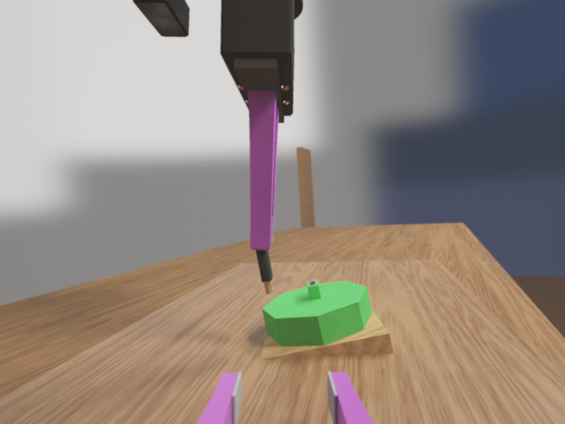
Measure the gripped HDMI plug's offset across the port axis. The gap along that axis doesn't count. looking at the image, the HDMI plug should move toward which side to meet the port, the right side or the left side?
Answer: the right side

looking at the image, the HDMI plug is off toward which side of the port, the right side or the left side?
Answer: the left side

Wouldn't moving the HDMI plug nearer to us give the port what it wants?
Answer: No

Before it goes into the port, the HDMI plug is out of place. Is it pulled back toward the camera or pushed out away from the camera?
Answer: Pulled back

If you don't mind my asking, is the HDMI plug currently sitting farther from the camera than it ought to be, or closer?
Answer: closer
